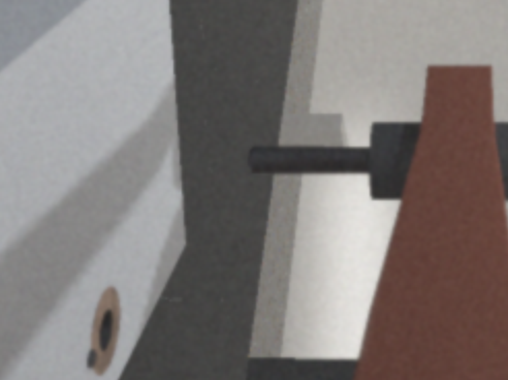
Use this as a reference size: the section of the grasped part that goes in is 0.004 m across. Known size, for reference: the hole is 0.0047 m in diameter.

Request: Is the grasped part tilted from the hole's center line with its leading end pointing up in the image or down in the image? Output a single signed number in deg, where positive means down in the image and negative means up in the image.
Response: 0

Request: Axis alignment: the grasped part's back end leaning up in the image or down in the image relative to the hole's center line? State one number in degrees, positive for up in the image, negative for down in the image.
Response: 0

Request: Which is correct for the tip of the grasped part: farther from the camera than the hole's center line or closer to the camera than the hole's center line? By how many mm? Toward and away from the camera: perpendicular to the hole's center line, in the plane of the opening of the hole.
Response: 21.5 mm farther

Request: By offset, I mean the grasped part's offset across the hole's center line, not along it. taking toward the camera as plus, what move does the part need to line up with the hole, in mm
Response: +21.5 mm

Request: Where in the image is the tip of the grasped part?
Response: (250, 159)

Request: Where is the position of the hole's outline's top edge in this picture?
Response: (108, 308)

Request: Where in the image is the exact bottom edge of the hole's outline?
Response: (103, 351)

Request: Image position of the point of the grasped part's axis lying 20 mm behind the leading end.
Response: (386, 160)

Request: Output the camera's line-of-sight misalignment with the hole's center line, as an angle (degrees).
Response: 71

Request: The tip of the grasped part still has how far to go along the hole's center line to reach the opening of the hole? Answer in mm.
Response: 11.5 mm

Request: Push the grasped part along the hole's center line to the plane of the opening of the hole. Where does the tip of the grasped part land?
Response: (172, 159)

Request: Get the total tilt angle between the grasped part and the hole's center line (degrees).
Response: 0
